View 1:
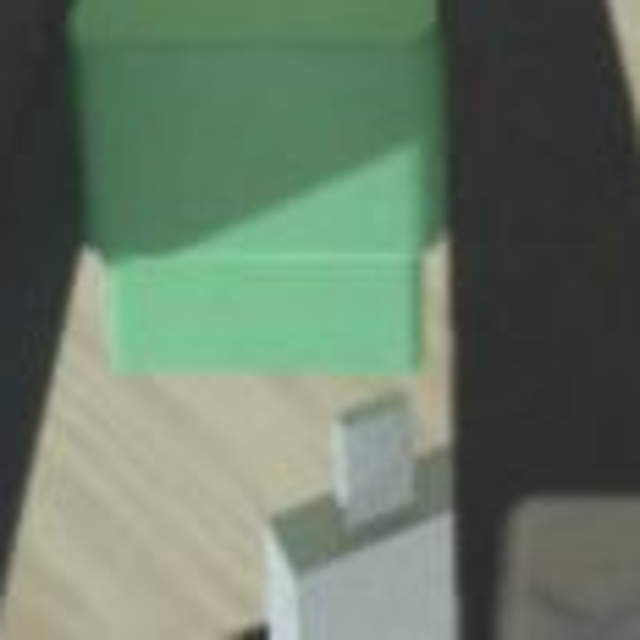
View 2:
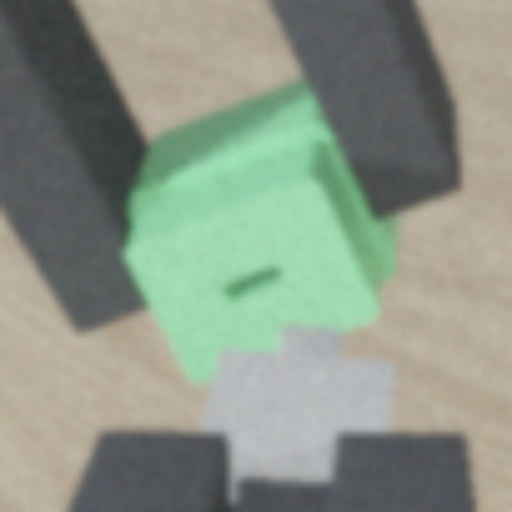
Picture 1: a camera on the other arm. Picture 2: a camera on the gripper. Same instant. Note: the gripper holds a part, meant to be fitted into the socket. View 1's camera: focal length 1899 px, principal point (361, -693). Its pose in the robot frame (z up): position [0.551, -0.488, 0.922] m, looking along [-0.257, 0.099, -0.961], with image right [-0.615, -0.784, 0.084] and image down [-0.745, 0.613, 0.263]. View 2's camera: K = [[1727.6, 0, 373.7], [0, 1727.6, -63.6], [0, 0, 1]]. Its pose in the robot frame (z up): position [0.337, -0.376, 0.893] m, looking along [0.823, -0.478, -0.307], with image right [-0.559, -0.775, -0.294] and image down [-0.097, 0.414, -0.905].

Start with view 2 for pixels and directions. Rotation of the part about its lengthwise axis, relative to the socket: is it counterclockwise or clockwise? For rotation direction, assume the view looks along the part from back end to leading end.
clockwise
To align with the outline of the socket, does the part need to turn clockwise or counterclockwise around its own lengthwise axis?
counterclockwise
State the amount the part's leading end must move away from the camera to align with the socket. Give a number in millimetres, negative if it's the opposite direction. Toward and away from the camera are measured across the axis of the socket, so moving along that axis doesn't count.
2
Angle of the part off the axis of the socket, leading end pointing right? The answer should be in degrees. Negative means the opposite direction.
0
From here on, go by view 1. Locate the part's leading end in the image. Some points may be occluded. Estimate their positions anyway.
(373, 408)
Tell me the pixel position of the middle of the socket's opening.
(274, 281)
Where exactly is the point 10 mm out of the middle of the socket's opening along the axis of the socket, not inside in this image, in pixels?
(279, 408)
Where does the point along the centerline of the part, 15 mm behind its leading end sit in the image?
(377, 588)
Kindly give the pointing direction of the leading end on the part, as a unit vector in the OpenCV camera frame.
[-0.02, -0.97, -0.23]
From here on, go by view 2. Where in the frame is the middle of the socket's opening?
(252, 283)
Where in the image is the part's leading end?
(311, 332)
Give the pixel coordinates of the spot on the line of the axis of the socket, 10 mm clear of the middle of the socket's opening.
(241, 338)
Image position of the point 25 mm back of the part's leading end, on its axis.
(288, 505)
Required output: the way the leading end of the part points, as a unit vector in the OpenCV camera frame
[0.03, -0.29, 0.96]
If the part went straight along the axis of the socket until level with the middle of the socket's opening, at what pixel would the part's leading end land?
(319, 272)
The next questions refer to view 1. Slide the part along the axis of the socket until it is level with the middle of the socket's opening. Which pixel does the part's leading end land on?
(369, 267)
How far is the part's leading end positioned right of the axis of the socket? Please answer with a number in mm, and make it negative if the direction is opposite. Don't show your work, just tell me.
6
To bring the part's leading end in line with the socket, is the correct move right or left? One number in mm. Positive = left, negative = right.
6
